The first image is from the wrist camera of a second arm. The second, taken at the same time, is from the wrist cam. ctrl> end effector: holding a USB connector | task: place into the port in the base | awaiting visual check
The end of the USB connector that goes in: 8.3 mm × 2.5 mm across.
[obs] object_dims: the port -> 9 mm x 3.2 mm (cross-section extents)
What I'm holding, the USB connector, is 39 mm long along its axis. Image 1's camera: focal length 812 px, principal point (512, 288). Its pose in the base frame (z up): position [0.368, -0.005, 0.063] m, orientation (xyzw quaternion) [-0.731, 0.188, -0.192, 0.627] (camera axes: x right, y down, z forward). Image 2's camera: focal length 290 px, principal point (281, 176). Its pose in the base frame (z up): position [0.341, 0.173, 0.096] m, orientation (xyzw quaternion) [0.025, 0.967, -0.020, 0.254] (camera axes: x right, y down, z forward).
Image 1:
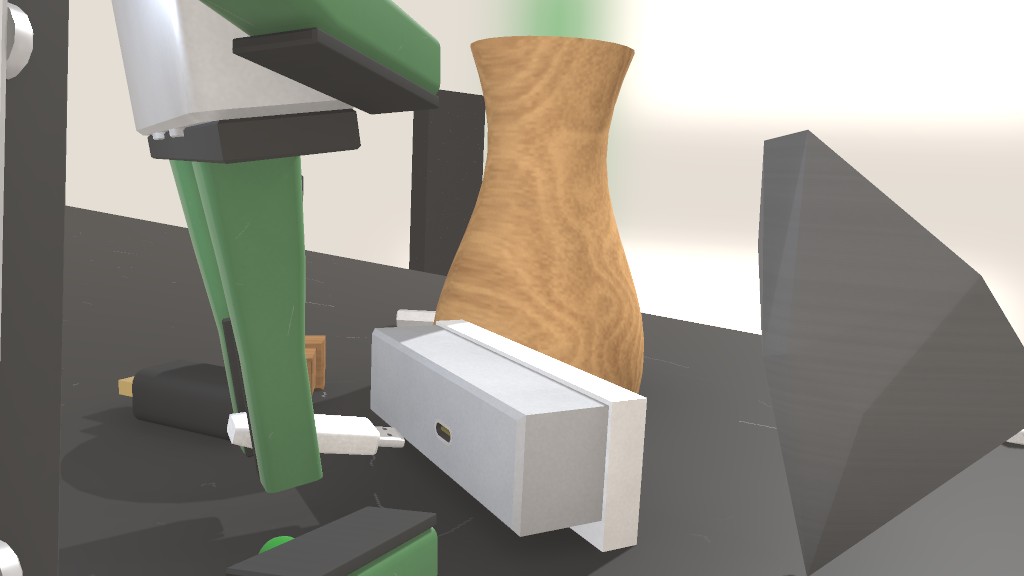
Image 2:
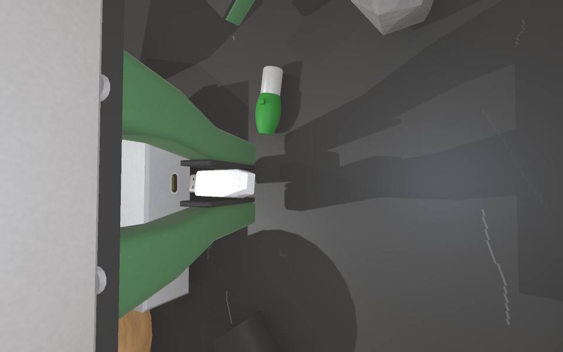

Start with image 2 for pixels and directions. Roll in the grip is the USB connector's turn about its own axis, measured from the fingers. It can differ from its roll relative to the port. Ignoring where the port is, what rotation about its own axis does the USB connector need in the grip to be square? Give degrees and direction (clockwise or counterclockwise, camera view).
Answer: 5° counterclockwise
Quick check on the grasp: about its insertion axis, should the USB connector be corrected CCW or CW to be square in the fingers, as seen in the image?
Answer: CCW
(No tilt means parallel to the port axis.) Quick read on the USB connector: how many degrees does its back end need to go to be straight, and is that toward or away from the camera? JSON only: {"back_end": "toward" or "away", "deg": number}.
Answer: {"back_end": "away", "deg": 10}
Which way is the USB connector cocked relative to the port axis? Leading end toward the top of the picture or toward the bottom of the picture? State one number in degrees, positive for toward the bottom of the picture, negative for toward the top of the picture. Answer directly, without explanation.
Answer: 0
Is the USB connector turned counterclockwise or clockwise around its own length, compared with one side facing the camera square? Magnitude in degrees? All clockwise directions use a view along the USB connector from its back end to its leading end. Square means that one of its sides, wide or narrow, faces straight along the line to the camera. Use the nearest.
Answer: Clockwise, 5°
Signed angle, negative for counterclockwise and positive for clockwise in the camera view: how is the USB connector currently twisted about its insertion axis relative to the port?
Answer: 5°
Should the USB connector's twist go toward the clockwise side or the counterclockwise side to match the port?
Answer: counterclockwise
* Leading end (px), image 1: (399, 437)
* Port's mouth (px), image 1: (443, 432)
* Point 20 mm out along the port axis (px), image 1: (364, 441)
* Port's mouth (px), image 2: (174, 183)
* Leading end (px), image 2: (191, 183)
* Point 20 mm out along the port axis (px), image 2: (205, 183)
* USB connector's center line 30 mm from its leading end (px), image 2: (234, 183)
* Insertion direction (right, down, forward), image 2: [-0.87, 0.01, 0.49]
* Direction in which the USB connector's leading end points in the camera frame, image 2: [-0.77, 0.01, 0.63]
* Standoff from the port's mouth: 11 mm
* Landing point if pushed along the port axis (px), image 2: (174, 183)
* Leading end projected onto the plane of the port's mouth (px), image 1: (443, 432)
